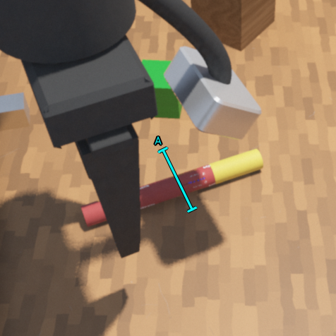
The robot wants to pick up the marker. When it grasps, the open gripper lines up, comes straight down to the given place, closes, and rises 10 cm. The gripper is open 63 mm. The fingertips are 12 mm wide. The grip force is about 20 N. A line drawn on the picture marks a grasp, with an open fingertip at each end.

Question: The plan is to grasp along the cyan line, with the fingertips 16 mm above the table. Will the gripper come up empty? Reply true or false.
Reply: true
